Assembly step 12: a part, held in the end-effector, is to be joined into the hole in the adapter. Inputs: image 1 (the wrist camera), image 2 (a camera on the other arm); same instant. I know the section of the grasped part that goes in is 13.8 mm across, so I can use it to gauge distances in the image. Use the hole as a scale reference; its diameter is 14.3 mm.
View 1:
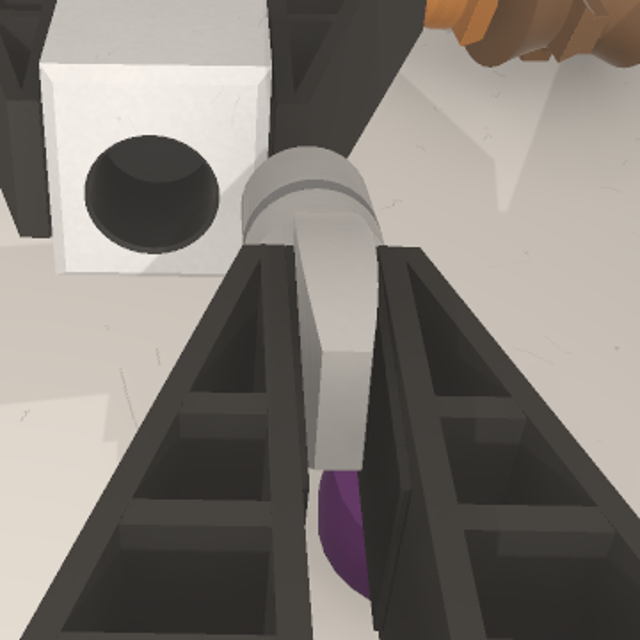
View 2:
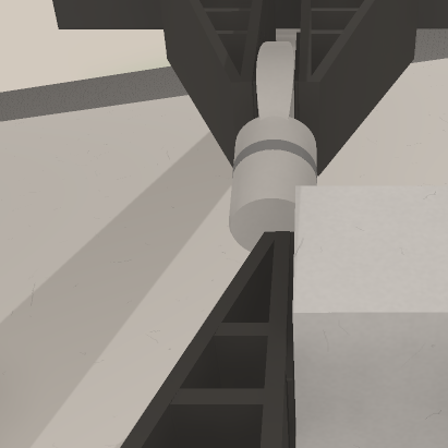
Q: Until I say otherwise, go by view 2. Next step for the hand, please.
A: Tilt the part's rear end 8 degrees to the far side, pivoting on its tip. Move the part 16.7 mm right and 2.8 mm to the far side. Then guide it straight in.

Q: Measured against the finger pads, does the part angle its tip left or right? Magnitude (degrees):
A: 0 degrees

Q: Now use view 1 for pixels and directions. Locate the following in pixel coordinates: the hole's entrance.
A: (151, 196)

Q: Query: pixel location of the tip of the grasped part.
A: (304, 205)

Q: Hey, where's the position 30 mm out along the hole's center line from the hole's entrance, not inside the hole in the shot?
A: (137, 358)

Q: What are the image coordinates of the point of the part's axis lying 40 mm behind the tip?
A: (339, 397)

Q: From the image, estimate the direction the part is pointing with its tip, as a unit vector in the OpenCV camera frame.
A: [0.01, -0.50, 0.87]

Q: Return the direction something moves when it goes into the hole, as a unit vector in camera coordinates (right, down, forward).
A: [0.01, -0.62, 0.79]

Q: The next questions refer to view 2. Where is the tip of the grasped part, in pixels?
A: (273, 228)

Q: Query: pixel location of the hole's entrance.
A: (382, 262)

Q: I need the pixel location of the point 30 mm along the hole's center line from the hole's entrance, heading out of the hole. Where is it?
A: (370, 154)

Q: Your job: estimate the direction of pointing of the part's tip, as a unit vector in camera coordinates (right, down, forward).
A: [0.00, 0.80, -0.60]

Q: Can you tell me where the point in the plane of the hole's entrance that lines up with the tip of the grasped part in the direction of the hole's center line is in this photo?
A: (271, 251)

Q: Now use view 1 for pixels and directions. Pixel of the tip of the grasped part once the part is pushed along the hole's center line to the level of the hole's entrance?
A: (301, 180)
